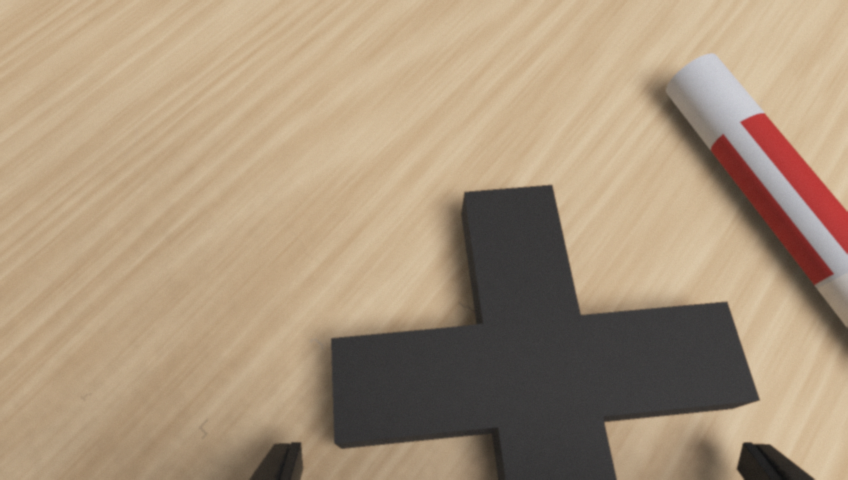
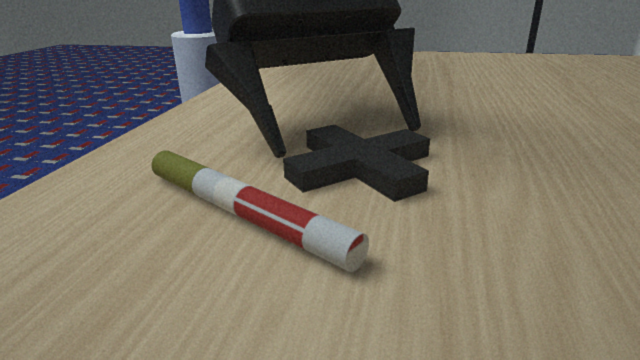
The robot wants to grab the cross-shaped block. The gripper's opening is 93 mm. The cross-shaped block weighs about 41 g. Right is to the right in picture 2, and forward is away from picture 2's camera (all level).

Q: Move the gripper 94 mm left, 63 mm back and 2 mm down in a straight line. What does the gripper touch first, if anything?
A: The cross-shaped block
